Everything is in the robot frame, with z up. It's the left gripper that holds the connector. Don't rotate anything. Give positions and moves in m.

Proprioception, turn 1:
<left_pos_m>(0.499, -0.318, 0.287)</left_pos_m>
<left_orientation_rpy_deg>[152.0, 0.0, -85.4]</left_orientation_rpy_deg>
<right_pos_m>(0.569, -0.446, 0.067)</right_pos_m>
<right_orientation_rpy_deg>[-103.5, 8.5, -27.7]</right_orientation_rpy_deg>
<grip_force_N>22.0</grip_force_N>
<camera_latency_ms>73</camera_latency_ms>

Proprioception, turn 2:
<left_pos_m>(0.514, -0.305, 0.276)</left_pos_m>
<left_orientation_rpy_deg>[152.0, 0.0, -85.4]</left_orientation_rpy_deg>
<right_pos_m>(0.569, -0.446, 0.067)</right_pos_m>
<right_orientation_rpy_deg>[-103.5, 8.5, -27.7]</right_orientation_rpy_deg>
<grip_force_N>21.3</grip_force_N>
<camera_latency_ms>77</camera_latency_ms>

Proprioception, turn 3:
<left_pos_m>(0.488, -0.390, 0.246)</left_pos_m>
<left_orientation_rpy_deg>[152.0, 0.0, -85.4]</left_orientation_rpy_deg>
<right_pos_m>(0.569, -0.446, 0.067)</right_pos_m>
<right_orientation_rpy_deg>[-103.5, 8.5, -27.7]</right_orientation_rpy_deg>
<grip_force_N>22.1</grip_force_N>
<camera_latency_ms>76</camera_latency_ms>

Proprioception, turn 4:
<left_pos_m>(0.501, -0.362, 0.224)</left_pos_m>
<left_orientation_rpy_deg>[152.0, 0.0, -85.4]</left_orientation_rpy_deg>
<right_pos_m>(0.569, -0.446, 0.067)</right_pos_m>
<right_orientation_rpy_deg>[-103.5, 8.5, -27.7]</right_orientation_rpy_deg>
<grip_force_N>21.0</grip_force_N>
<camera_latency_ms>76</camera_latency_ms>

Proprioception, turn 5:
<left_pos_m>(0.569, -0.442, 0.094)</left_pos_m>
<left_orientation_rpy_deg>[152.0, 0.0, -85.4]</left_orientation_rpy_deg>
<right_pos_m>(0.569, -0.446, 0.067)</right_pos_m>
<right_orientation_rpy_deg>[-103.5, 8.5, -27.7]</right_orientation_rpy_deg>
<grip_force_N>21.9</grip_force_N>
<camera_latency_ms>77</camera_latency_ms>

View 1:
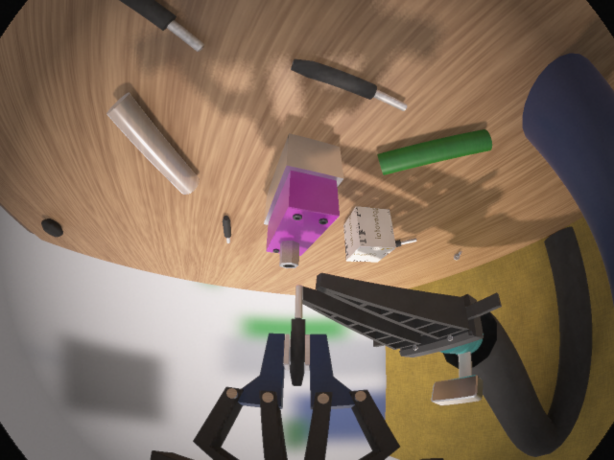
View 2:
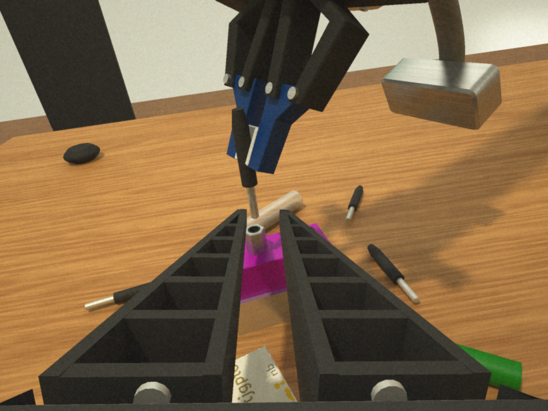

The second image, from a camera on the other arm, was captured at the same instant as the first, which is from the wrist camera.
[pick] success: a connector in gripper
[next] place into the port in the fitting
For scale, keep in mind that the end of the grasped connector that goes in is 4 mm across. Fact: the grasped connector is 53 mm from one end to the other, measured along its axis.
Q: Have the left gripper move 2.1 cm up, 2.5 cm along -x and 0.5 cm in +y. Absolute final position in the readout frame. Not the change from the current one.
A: (0.544, -0.437, 0.115)
